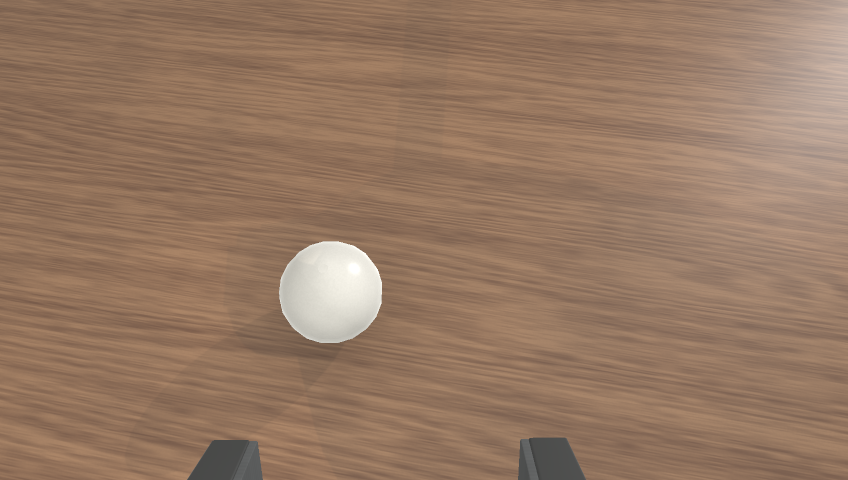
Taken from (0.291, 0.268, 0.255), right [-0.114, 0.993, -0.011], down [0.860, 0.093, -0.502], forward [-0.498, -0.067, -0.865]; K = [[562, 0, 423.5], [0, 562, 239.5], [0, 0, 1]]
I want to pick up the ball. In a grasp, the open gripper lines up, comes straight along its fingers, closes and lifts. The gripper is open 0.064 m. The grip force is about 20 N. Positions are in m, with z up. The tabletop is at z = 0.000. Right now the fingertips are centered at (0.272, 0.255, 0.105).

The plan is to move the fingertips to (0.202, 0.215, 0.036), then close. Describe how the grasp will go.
It slips out as the fingers close.

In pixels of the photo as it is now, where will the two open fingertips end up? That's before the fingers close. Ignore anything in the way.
(253, 308) and (404, 307)

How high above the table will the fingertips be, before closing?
0.036 m
